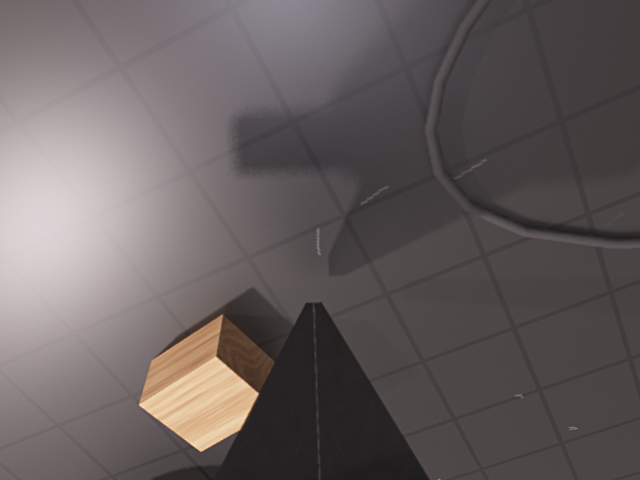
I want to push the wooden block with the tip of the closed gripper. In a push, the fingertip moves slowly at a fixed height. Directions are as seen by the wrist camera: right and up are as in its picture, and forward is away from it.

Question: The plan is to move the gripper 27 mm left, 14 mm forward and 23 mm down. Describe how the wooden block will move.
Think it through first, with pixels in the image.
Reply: The push goes from (313, 310) to (229, 377).
In the image, it goes mostly left.
The center of mass is at (211, 383). Projected to the push's height, it's at (210, 389).
The push's line passes through the center of mass.
Pushing left, through the center of mass, slides it with almost no turn.
Answer: It slides along with almost no turn.

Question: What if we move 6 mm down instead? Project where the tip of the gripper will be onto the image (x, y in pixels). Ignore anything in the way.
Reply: (313, 331)
